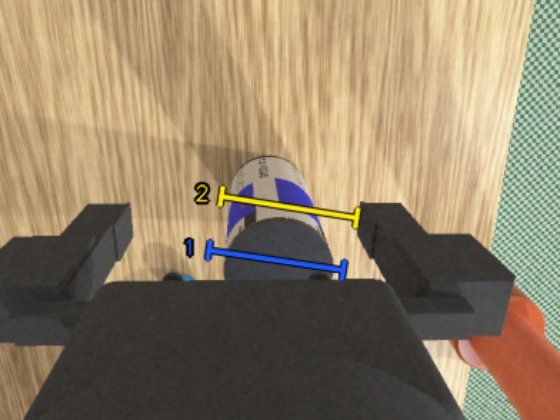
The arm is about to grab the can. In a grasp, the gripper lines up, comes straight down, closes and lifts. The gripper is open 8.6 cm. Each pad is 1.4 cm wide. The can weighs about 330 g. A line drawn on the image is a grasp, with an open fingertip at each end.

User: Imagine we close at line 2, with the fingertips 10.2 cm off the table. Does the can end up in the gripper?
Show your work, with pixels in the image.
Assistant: Open fingertips: (221, 196) and (356, 217)
Way in: clear.
The fingers overlap it by 2.0 cm from their tips.
They meet a corner or a slope.
That's too steep for friction to hold.
Answer: No.
